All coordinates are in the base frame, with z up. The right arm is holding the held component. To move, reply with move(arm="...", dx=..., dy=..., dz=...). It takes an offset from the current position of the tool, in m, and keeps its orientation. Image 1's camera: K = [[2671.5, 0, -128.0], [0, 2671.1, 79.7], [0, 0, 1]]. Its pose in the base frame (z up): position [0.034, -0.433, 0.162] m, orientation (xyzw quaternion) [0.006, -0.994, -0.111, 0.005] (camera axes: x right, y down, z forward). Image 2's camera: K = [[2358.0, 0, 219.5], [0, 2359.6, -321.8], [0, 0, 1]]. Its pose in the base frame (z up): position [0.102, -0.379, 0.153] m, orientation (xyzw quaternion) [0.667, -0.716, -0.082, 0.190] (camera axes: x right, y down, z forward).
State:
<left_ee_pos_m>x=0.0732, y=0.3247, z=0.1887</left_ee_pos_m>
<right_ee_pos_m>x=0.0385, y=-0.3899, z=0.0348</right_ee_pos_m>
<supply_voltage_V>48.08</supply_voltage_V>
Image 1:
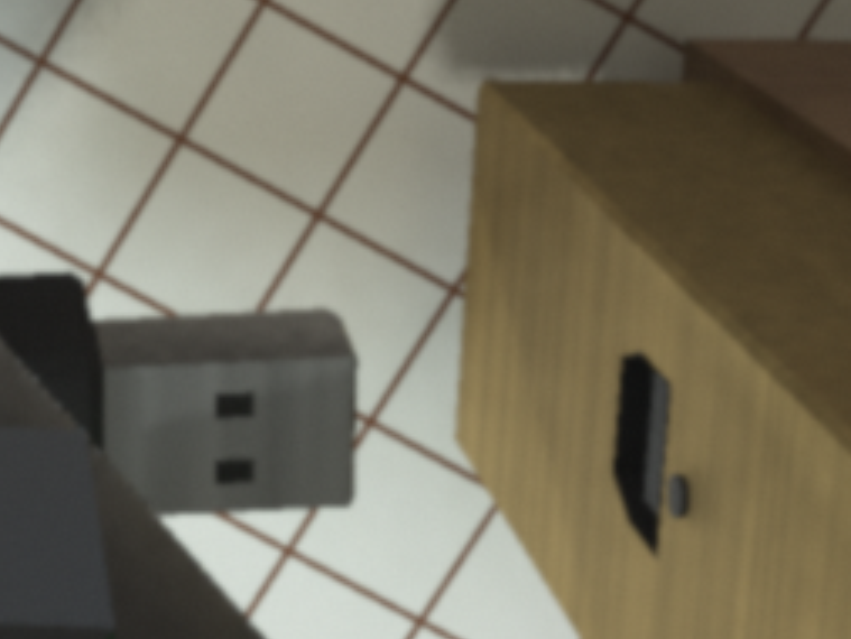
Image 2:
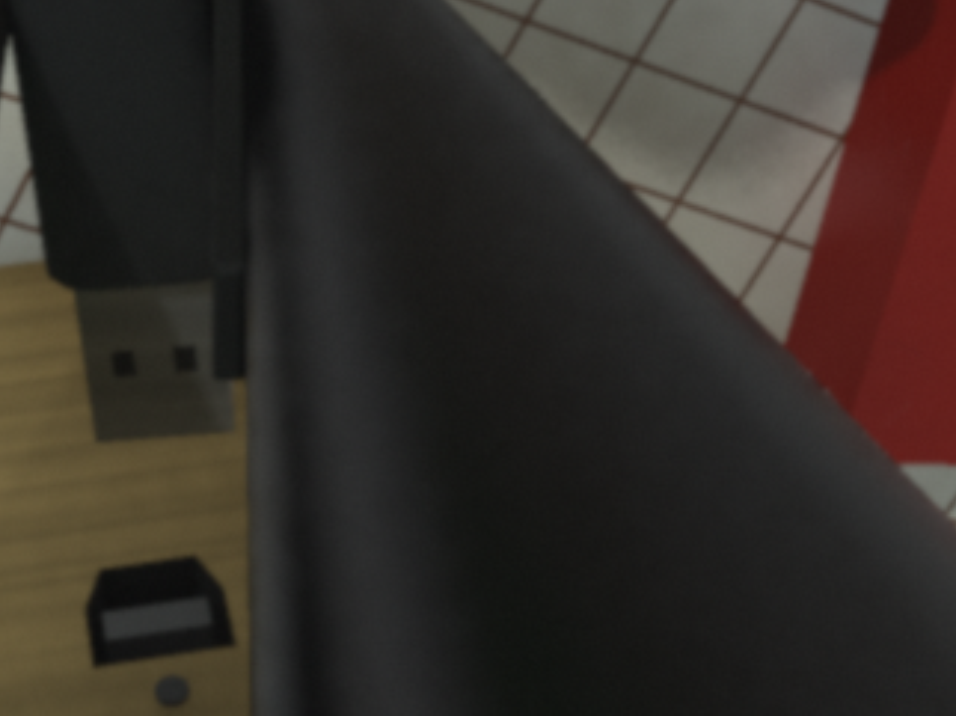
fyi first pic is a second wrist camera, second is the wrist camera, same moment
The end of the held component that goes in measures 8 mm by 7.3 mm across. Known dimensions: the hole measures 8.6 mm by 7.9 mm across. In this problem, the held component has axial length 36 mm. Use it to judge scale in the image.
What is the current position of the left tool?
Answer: x=0.0732, y=0.3247, z=0.1887
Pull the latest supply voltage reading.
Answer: 48.08 V
